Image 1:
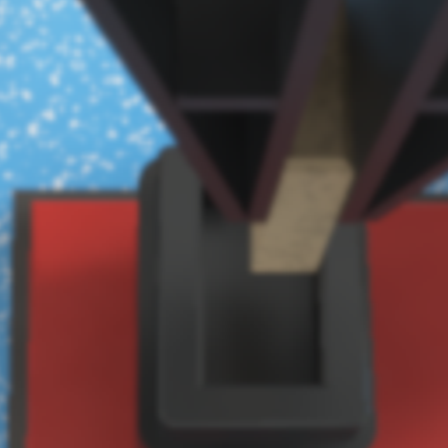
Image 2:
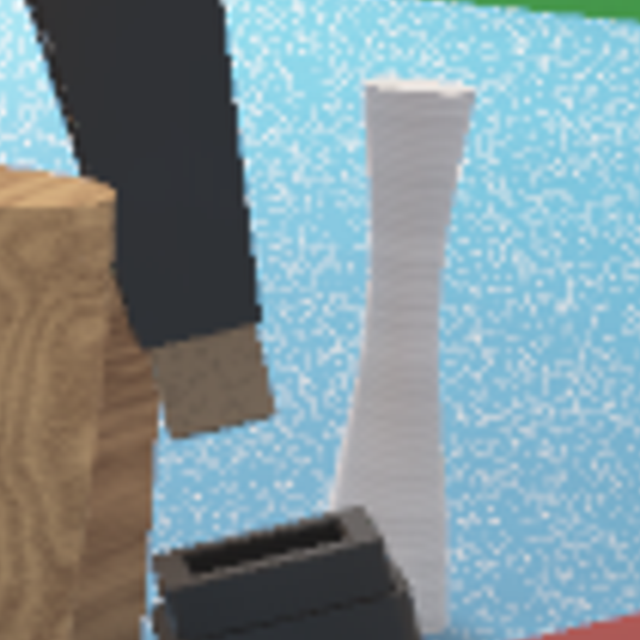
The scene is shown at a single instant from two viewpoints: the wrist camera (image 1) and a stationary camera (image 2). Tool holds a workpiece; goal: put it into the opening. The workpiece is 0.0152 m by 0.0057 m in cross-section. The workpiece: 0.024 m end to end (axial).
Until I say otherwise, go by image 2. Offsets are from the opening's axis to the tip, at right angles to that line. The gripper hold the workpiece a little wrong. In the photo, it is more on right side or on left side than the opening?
Left side
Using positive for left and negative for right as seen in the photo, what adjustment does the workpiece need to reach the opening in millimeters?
-2.1 mm
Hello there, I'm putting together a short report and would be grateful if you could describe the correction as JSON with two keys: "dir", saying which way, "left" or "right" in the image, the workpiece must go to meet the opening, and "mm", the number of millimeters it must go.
{"dir": "right", "mm": 2.1}
